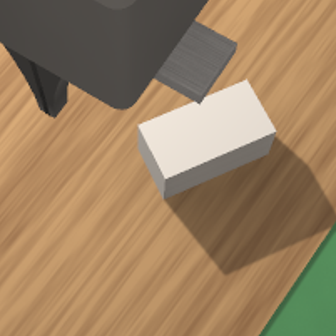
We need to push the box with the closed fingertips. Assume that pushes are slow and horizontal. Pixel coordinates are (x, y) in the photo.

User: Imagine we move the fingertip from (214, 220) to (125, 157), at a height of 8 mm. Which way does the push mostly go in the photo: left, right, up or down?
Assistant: left

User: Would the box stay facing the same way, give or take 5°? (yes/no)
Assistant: no
